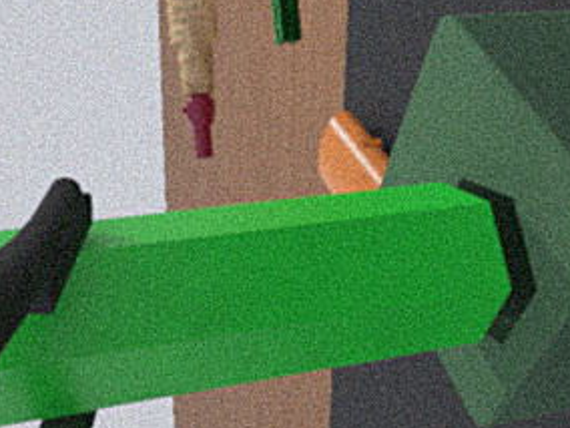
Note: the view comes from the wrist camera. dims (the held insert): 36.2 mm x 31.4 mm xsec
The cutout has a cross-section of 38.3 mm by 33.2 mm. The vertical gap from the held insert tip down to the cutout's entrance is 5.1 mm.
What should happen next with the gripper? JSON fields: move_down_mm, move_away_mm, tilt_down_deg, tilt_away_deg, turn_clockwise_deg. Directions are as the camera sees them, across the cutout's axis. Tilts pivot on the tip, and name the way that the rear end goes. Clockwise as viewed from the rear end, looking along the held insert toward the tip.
{"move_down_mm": 0.5, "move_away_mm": -0.4, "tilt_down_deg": 0, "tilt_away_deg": 0, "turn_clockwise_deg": 0}
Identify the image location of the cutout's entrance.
(481, 259)
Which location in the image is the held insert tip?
(460, 259)
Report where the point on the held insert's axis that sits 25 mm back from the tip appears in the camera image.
(357, 274)
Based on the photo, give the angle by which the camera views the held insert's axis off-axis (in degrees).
58
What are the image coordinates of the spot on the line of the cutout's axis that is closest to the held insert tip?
(461, 261)
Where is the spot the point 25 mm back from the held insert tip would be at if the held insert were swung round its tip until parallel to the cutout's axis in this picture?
(357, 274)
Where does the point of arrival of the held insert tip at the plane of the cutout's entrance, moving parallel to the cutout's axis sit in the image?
(479, 257)
